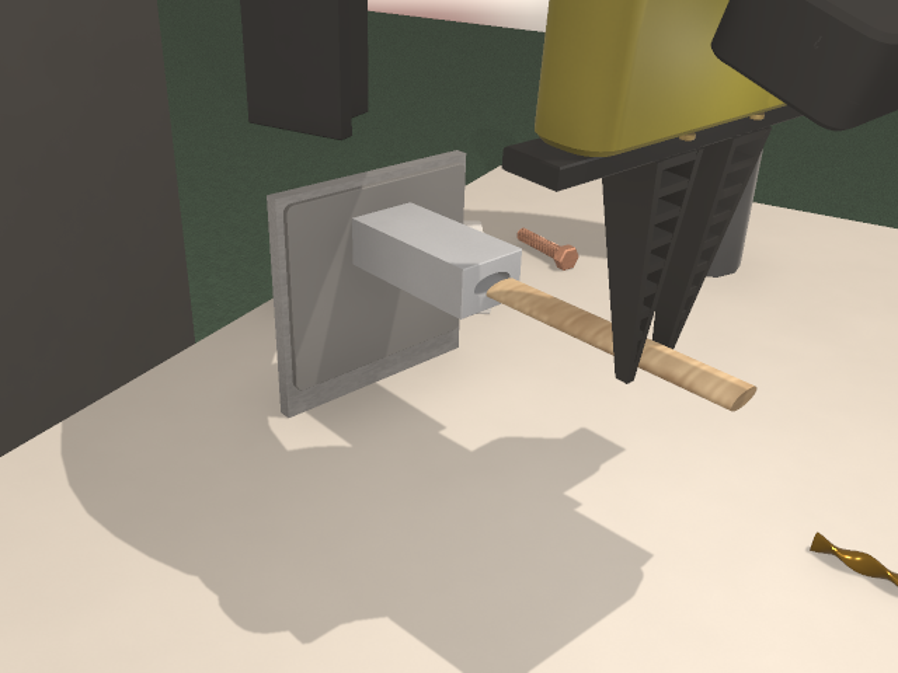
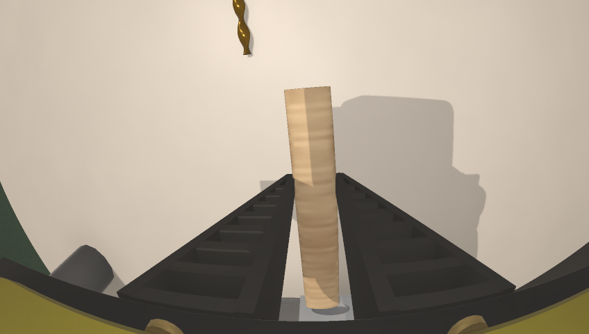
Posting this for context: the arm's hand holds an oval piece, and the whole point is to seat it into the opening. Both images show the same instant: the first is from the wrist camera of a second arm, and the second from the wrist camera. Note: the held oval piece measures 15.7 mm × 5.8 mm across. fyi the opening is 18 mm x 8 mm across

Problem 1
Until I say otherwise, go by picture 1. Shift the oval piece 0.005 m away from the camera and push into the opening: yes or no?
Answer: No. That move goes the wrong way. Swing the oval piece's rear end 3.7° towards the camera, pivoting on its tip. Move the oval piece 0.005 m towards the camera. Then guide it straight in.
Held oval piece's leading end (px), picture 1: (501, 287)
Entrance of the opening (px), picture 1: (492, 284)
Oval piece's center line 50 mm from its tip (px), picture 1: (616, 340)
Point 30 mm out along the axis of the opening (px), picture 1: (556, 313)
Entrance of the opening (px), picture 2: (330, 308)
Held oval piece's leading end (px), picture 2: (322, 304)
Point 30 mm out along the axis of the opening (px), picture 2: (333, 260)
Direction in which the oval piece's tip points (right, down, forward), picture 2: [0.09, 0.95, 0.29]
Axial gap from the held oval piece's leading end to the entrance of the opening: 0.001 m
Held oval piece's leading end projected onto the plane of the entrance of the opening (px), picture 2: (322, 305)
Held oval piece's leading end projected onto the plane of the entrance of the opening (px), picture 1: (499, 287)
